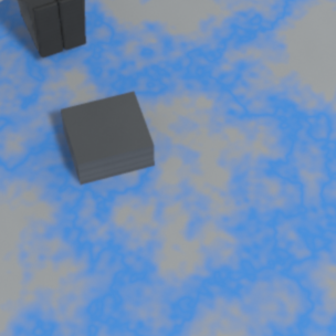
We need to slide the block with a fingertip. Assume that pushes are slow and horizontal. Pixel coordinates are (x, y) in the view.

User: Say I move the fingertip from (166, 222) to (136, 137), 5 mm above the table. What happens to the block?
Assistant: It slides, and turns counterclockwise by about 25° (seen from above).
